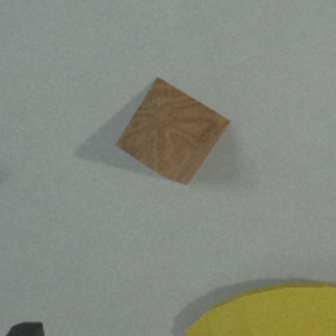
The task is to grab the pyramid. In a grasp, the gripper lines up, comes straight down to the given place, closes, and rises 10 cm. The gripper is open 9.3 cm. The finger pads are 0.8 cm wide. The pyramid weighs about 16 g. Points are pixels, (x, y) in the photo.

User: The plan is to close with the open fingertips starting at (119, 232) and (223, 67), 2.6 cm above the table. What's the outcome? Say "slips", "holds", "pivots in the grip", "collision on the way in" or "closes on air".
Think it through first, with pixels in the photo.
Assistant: Way in: clear.
The fingers overlap it by 1.7 cm from their tips.
Width at the pads: 1.7 cm
Once gripped, the pads press on it about 25° from head-on.
Weight: about 16 g
Center of mass: (170, 142), 0.0 cm horizontally from the middle of where it's gripped
The pads can hold that.
Answer: holds
